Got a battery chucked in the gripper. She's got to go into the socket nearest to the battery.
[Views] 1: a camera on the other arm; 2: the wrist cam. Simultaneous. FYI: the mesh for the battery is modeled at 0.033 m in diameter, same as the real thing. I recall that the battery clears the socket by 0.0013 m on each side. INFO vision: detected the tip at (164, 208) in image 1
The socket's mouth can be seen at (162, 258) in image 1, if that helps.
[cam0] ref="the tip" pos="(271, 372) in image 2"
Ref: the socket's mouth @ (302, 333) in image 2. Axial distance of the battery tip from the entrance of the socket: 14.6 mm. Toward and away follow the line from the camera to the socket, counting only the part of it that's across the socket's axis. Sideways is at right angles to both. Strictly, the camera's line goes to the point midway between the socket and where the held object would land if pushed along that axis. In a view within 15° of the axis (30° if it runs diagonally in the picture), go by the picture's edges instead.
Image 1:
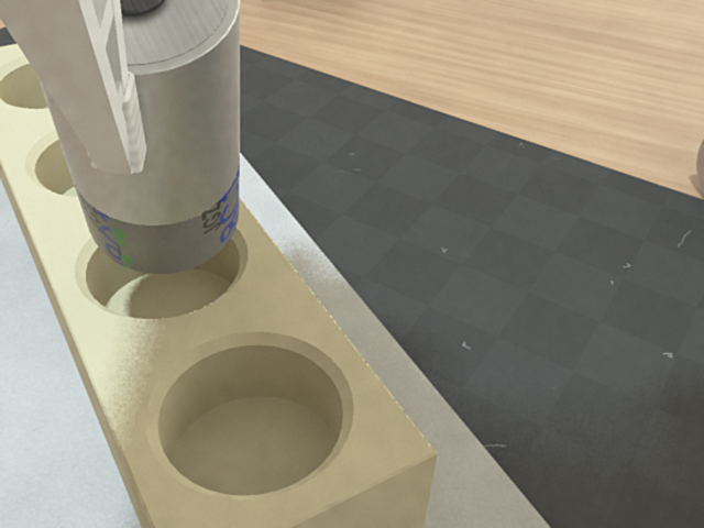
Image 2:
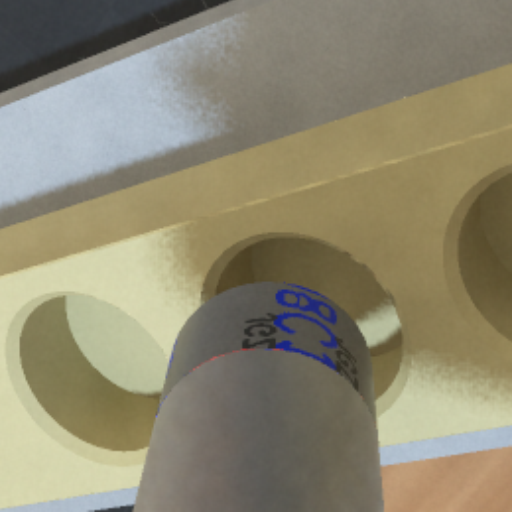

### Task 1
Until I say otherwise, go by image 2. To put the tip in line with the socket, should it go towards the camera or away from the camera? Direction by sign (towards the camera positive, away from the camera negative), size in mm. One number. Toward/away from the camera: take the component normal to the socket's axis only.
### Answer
-2

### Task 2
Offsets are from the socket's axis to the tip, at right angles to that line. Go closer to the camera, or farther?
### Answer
Farther.

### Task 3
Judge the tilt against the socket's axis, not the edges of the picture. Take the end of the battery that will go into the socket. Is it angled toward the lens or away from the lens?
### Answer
Away from the lens

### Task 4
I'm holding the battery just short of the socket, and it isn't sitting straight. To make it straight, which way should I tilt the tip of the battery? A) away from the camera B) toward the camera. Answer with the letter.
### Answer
B

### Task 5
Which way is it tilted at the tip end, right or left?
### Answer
left

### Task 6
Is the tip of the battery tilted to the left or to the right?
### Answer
The tip is tilted to the left.

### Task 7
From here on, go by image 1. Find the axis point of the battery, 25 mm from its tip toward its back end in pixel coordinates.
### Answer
(152, 138)

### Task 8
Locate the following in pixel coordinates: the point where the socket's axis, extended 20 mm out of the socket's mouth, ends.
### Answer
(150, 188)

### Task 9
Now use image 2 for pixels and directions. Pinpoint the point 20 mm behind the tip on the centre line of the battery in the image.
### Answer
(264, 450)

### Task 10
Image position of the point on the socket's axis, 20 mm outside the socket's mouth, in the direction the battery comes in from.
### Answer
(257, 404)

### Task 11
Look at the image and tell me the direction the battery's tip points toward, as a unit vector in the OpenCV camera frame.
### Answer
[0.01, -0.26, 0.97]

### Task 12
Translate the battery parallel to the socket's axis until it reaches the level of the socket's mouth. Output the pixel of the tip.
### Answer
(302, 322)

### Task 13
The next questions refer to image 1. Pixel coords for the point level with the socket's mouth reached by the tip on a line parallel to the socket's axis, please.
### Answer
(172, 258)
